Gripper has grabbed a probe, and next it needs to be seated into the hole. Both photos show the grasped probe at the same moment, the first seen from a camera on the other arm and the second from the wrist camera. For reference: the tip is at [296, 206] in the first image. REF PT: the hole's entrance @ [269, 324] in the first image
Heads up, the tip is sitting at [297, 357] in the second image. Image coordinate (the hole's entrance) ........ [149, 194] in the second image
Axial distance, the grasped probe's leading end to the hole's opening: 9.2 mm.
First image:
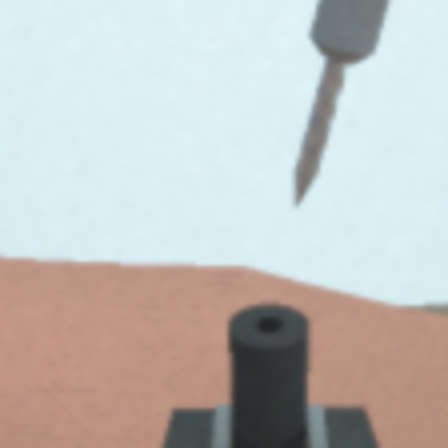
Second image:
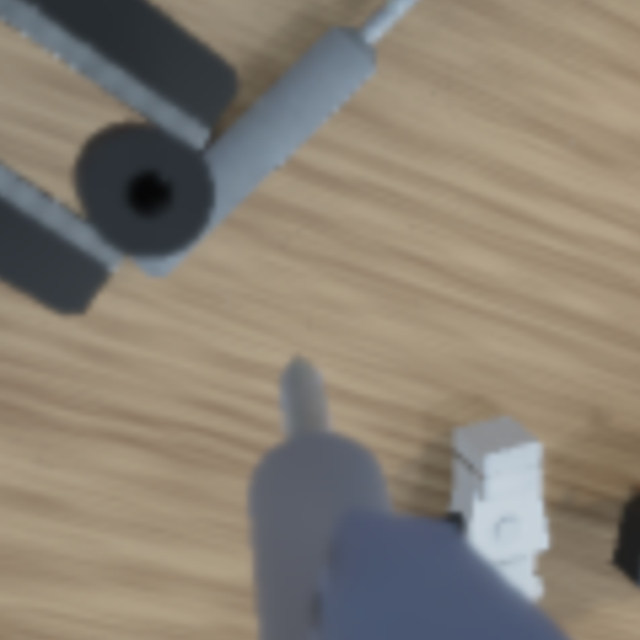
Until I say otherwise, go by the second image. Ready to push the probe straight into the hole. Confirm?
No. Tilt the probe's rear end 4° right and 15° up in the image, pivoting on its tip. Move the probe 9.9 mm left and 11.5 mm up in the image. Then guide it straight in.
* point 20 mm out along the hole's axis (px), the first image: [269, 181]
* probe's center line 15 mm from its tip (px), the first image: [325, 102]
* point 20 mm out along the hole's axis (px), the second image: [168, 211]
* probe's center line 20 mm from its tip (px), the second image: [314, 474]
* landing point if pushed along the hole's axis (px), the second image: [281, 342]
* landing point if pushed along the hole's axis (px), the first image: [295, 265]

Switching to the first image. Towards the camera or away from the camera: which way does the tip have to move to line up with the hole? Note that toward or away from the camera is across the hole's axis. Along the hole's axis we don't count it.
towards
